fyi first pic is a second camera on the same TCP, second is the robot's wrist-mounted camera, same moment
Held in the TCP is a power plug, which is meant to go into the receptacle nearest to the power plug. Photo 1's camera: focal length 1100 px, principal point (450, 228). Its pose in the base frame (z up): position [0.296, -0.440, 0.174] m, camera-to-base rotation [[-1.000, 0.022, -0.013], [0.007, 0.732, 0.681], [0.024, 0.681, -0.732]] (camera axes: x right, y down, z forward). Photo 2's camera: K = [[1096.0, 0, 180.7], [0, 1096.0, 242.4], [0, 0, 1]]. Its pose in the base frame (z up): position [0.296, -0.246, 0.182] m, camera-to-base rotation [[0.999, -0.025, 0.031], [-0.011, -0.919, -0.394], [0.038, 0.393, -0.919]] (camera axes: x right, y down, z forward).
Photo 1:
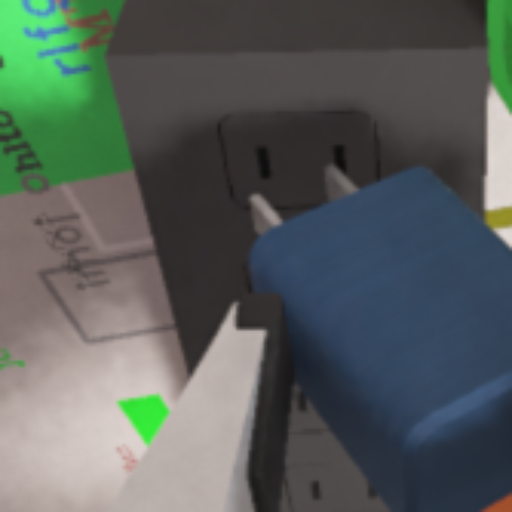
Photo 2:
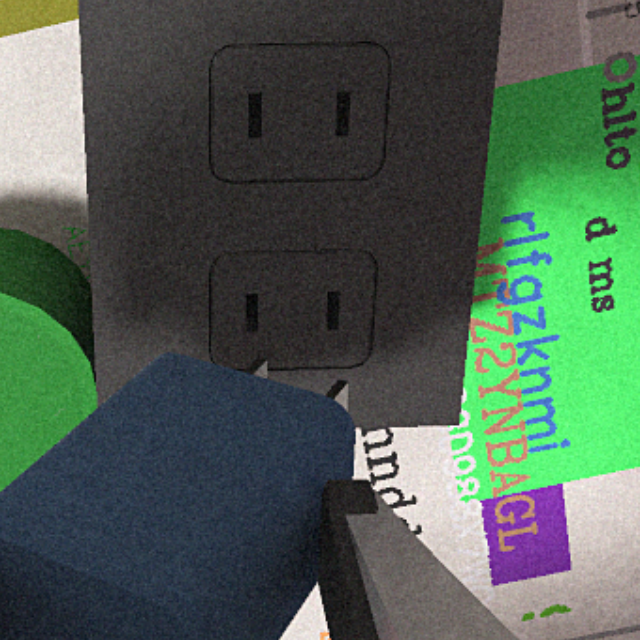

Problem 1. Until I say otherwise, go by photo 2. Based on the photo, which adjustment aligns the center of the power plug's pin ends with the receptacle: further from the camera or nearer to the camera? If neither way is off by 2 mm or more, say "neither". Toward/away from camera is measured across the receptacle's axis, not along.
nearer
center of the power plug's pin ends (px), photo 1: (292, 195)
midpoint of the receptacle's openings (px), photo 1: (301, 161)
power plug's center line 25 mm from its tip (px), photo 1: (376, 288)
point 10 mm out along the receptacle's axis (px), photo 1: (297, 201)
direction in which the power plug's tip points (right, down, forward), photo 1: [-0.56, -0.54, 0.63]
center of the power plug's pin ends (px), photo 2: (303, 386)
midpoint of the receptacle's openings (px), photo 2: (292, 311)
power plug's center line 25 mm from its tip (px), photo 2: (221, 478)
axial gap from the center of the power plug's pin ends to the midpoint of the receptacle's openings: 14.1 mm
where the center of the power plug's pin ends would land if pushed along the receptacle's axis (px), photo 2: (290, 340)
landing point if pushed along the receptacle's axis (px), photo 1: (299, 138)
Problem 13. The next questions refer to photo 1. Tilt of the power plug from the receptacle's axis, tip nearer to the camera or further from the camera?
further
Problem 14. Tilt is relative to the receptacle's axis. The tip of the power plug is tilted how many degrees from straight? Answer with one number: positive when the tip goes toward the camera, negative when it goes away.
-9°
